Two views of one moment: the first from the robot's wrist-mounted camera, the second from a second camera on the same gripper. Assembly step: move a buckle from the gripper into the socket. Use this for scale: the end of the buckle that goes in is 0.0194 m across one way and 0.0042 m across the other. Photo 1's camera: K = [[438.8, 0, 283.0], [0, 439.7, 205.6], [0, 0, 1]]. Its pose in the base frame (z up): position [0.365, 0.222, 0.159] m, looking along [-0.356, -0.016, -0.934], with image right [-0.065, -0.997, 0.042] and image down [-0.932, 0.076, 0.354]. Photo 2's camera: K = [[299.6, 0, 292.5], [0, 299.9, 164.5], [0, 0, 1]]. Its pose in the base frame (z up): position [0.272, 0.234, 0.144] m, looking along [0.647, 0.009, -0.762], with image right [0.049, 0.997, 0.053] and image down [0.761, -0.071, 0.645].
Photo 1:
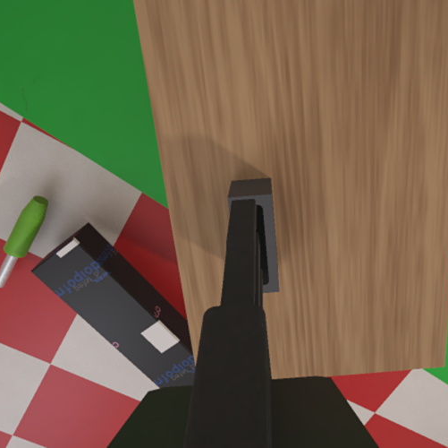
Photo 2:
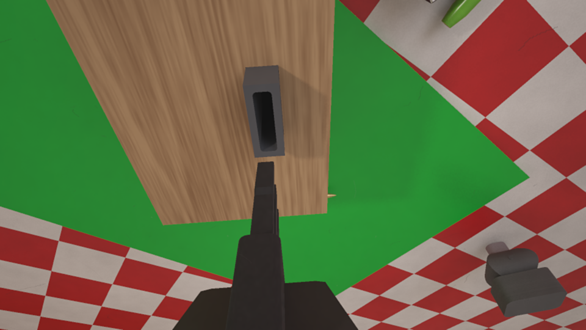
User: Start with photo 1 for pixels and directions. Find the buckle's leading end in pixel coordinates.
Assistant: [247, 240]
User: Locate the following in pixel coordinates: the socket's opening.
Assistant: [254, 246]
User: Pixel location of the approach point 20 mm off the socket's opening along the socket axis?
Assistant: [252, 293]
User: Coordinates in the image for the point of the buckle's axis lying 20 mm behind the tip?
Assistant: [244, 319]
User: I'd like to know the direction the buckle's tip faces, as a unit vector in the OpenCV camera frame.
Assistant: [-0.05, -0.51, 0.86]
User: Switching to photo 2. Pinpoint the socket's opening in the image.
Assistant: [265, 123]
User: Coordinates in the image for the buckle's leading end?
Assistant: [268, 189]
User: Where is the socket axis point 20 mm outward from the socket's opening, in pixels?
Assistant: [264, 168]
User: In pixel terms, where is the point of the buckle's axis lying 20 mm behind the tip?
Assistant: [266, 243]
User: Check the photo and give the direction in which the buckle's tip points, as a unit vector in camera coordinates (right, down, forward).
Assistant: [-0.05, -0.51, 0.86]
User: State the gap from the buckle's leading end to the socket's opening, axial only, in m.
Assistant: 0.0175
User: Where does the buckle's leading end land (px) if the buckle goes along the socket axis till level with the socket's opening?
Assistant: [269, 150]
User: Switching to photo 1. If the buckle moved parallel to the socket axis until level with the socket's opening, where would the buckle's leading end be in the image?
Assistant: [250, 206]
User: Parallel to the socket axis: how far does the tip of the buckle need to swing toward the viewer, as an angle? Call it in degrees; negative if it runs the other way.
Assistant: -10
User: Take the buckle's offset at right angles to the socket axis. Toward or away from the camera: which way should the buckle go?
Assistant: Away from the camera
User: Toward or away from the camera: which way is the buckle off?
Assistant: Toward the camera
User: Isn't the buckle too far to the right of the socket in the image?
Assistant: No
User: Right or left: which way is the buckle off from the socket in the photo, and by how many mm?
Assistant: Left, 1.5 mm
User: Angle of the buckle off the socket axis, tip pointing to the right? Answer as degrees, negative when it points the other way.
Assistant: -1
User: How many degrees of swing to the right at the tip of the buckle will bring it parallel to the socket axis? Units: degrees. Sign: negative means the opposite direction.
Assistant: 1
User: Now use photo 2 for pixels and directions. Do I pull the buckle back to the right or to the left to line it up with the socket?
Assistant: left
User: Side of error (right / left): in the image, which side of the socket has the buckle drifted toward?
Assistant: Right
